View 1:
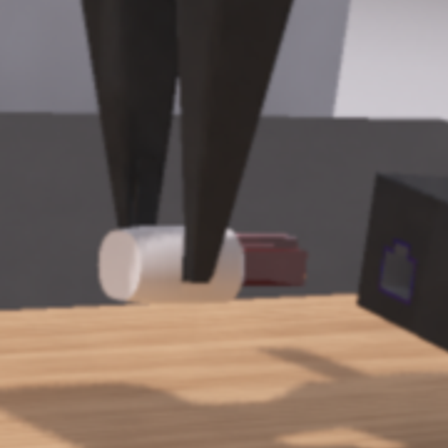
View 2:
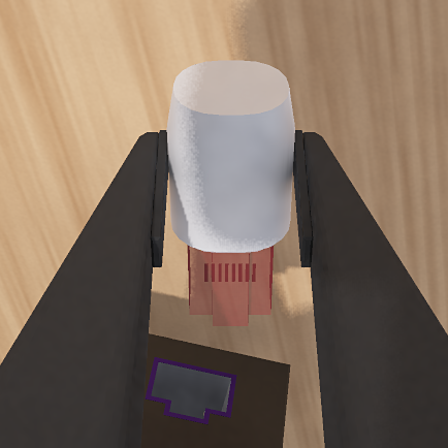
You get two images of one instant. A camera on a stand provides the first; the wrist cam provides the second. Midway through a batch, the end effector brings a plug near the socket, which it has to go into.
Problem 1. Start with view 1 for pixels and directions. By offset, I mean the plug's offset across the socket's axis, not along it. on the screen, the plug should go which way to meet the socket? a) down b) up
a

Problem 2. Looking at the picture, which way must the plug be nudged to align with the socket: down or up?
Down

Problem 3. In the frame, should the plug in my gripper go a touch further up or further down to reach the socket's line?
down

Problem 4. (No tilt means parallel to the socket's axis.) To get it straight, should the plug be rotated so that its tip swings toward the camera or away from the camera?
Toward the camera

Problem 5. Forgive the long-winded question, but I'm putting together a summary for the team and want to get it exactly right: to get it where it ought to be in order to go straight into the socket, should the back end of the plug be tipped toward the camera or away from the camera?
Away

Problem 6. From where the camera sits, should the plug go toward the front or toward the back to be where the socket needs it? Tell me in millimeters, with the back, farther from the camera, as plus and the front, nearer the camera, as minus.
-2.0 mm

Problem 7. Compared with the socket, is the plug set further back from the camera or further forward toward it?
Further back

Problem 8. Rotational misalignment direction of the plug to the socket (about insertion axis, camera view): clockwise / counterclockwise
counterclockwise

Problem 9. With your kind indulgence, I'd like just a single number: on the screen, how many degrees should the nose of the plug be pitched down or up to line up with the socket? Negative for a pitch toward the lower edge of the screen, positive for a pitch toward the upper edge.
-3°

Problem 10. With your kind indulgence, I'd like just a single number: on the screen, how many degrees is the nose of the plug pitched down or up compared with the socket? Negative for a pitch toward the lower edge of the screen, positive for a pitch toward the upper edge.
+3°

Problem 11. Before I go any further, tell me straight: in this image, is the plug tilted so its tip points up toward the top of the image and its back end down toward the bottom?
Yes
